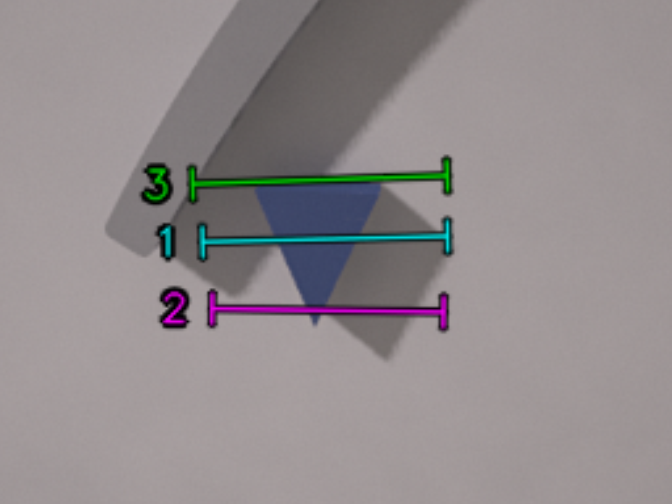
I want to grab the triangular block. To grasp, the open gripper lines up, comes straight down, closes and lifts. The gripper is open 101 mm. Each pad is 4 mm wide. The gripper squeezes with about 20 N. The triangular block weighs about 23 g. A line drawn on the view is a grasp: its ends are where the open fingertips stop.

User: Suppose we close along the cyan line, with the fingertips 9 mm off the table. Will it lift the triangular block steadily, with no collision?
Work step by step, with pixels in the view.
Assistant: Open fingertips: [202, 242] and [447, 236]
Way in: clear.
The fingers overlap it by 9 mm from their tips.
Width at the pads: 31 mm
Once gripped, the pads press on it about 20° from head-on.
Weight: about 23 g
Center of mass: [318, 232], 2 mm horizontally from the middle of where it's gripped
The pads can hold that.
Answer: Yes.
